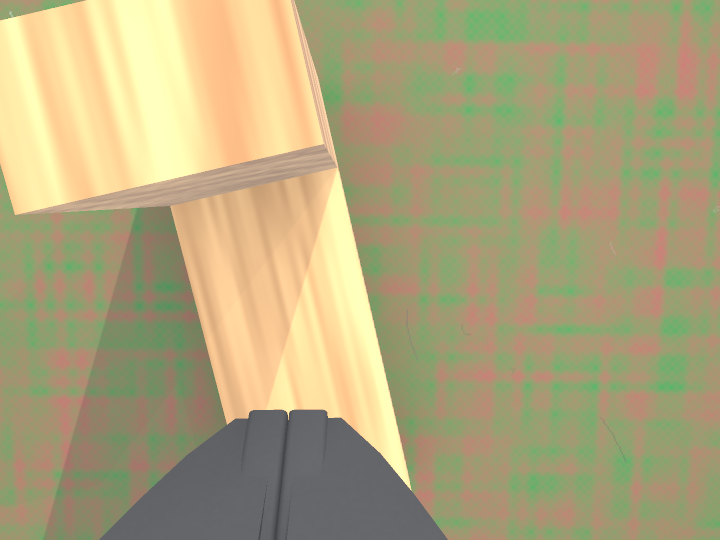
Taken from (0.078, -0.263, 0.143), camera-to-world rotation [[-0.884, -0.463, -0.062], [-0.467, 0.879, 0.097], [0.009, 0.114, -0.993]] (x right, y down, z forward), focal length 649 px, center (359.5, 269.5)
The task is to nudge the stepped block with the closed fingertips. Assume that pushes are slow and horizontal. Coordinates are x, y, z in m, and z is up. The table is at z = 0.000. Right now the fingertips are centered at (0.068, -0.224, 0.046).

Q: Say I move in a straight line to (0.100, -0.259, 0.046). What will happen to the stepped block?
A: It slides along with almost no turn.
